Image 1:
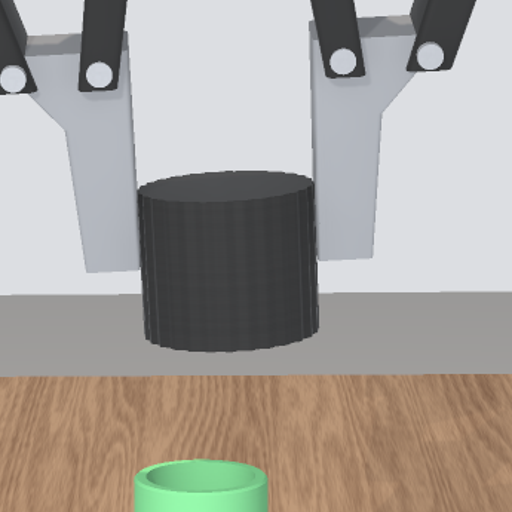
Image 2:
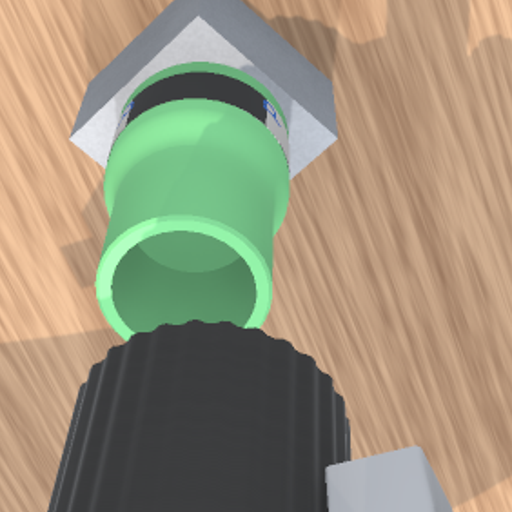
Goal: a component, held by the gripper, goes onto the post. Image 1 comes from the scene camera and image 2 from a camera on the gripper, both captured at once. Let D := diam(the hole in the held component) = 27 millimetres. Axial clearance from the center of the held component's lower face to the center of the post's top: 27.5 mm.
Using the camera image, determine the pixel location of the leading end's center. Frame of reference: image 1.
(231, 331)
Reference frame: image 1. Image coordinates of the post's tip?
(200, 475)
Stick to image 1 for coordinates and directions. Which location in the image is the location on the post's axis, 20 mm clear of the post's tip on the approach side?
(200, 371)
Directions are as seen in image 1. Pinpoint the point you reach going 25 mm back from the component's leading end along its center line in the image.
(225, 197)
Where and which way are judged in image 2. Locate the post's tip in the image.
(183, 292)
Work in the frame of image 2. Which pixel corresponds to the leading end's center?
(211, 428)
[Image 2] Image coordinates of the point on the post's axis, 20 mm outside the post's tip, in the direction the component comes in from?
(170, 394)
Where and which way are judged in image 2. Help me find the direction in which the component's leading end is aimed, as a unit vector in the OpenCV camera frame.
[0.05, -0.41, 0.91]
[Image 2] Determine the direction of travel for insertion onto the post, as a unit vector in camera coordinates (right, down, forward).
[0.02, -0.37, 0.93]
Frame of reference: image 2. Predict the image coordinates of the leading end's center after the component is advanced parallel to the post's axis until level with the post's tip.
(222, 280)
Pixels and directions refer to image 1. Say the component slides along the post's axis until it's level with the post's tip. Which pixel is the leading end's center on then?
(232, 475)
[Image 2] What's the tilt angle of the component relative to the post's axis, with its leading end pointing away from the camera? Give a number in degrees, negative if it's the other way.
-3
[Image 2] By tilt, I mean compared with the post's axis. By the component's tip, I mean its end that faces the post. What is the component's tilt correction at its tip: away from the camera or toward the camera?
The tip needs 3° away from the camera.
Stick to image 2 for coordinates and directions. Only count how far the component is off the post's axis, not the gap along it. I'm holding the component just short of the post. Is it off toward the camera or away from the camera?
It's off toward the camera.
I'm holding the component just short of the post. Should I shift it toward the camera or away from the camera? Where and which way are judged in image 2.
I should shift it away from the camera.
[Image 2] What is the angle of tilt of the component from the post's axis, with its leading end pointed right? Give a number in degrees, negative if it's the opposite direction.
1
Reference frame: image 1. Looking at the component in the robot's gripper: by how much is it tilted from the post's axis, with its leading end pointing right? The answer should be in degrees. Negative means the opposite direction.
2
